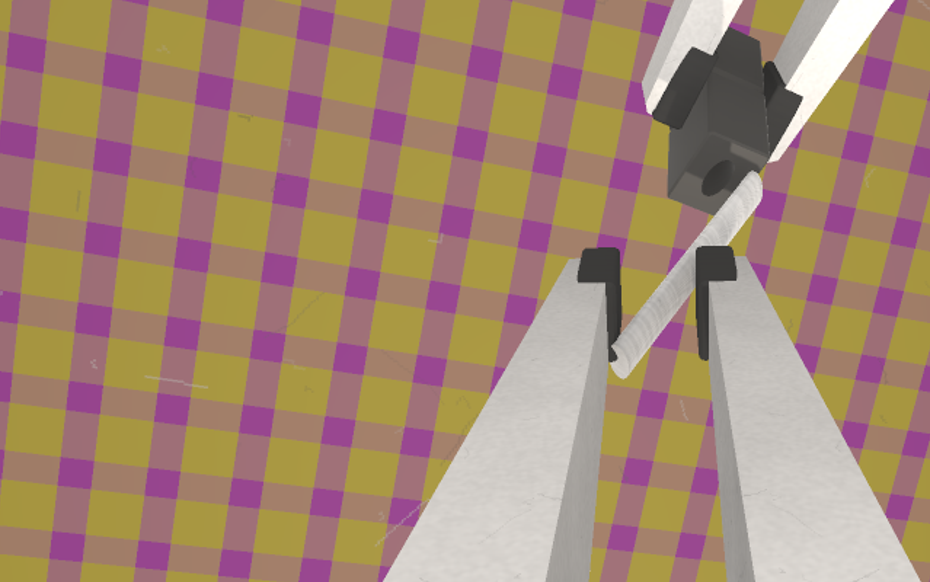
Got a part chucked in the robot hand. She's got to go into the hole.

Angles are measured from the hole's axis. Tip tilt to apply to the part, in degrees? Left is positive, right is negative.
+30.4°
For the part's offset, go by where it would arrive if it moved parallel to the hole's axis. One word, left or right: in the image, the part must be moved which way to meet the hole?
left
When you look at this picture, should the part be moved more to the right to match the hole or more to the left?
left
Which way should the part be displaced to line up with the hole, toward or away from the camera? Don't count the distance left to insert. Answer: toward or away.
toward
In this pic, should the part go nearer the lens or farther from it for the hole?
Nearer
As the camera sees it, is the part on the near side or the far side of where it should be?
the far side
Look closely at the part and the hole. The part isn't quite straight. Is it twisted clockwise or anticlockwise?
anticlockwise
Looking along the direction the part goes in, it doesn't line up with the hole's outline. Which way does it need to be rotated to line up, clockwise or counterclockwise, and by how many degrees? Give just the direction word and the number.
clockwise 27.2
